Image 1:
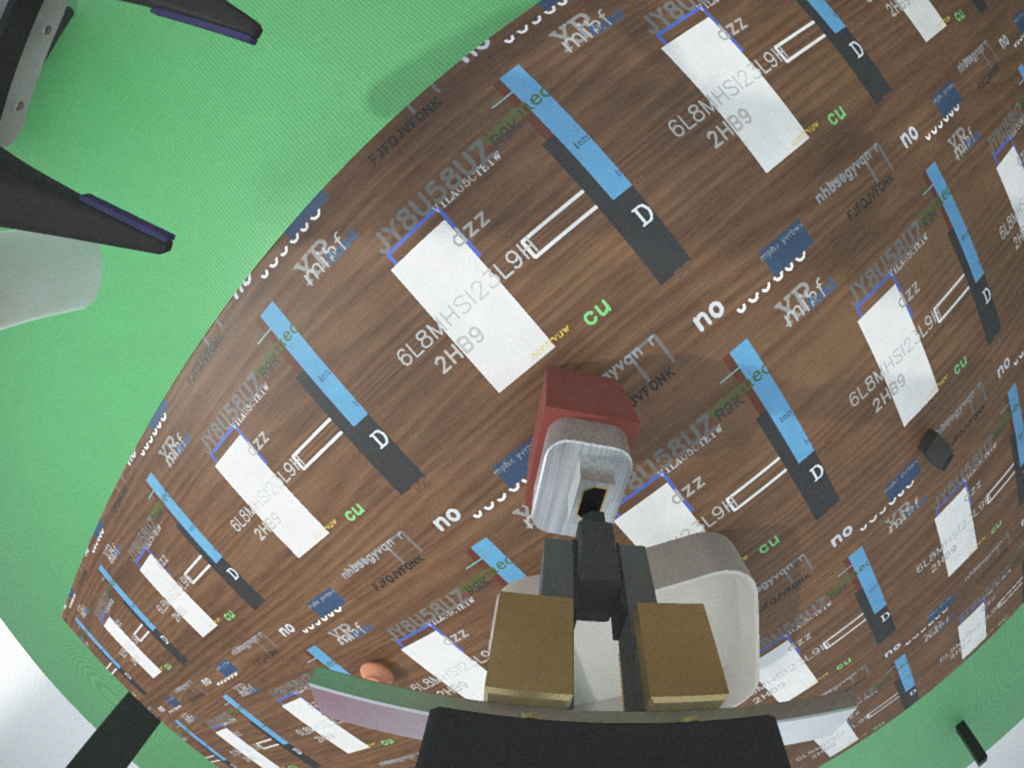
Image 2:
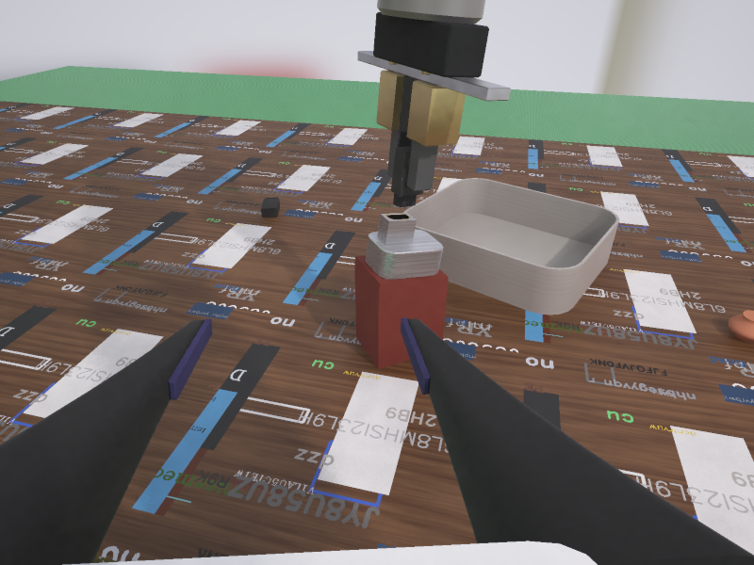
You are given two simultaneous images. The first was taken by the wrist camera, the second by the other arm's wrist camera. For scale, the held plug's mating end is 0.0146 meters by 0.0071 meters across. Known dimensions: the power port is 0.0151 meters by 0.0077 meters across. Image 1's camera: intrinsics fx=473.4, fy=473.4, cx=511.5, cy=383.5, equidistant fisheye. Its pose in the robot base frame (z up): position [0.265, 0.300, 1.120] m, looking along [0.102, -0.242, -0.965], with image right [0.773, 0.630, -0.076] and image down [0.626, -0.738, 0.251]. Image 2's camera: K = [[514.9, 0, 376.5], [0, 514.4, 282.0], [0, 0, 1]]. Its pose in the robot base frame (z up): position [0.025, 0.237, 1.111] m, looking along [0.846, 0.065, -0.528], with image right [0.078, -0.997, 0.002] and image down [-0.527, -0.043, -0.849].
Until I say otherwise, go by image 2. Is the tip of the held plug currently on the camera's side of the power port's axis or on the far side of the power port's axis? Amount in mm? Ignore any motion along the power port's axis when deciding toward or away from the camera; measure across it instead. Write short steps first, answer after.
Image 2: tip at (405, 204), power port at (398, 216)
Image 1: tip at (590, 527), power port at (591, 504)
Let g be the gap along the axis, d the offset away from image 2's camera, and s the offset to the right in image 2
s ≈ 3.1 mm
In image 2 it looks 8.5 mm out along the axis: 0.94 g + 0.35 d = 8.5
In image 1 it looks -0.7 mm across the axis (right is positive): 0.67 d - 0.74 s = -0.7
Solving: g = 8.2 mm, d = 2.4 mm
Final answer: far side, 2.4 mm

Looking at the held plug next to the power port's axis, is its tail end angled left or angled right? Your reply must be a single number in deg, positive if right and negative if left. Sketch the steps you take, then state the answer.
Tip at (405, 204)
10 mm back along its center line: (407, 189)
If it were straight, that would be at (408, 189)
The difference has a component of 0.7 px left
At about 1.57 px/mm, that's 0.7 / 1.57 = 0.4 mm
Its tail end leans asin(0.4 / 10) = 2° that way, so its tip points right
Final answer: -2

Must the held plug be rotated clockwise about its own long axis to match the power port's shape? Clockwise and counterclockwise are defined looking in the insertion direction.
yes

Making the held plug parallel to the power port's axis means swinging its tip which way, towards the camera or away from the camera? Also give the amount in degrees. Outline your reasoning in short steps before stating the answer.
If it were straight, the held plug would be seen about 71° from end-on
It's seen about 69° from end-on
Its tail end leans 71 - 69 = 2° towards the camera, so its tip points away from the camera
Final answer: towards, 2°
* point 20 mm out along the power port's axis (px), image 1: (593, 541)
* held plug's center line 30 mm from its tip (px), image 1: (594, 586)
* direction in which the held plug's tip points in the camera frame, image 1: [0.09, -0.34, 0.94]
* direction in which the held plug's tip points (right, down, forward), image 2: [-0.09, 0.87, 0.49]
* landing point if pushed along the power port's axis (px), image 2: (403, 216)
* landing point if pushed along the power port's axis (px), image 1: (589, 513)
